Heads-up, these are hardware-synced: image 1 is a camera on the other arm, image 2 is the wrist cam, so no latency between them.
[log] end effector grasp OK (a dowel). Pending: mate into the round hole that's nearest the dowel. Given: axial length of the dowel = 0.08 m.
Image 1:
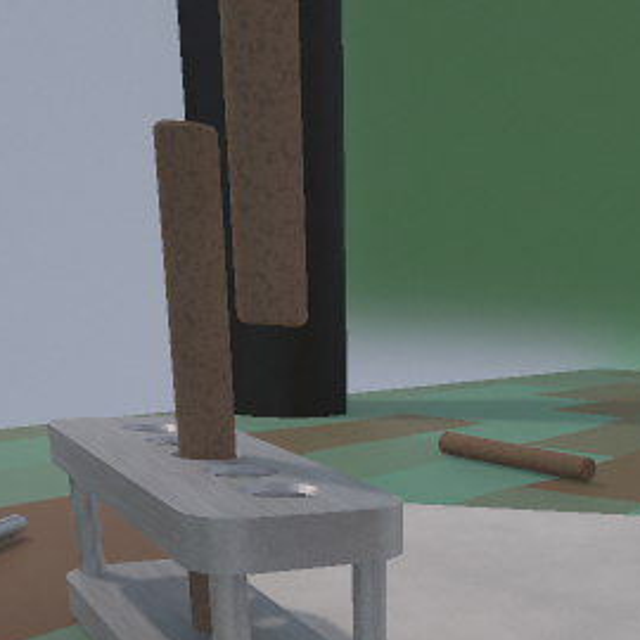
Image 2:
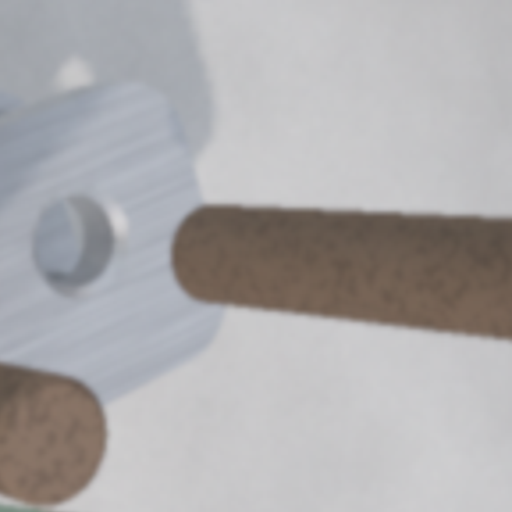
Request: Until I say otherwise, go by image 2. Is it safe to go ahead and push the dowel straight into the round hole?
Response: Yes. It's lined up and straight, so push it straight in.
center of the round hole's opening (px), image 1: [280, 490]
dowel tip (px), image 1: [272, 323]
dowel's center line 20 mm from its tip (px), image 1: [265, 157]
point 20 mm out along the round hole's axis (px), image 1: [274, 343]
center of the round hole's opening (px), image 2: [81, 241]
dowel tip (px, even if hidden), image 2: [207, 253]
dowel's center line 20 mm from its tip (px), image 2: [343, 264]
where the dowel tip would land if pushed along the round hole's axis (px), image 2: [82, 242]
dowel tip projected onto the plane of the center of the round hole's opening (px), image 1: [279, 490]
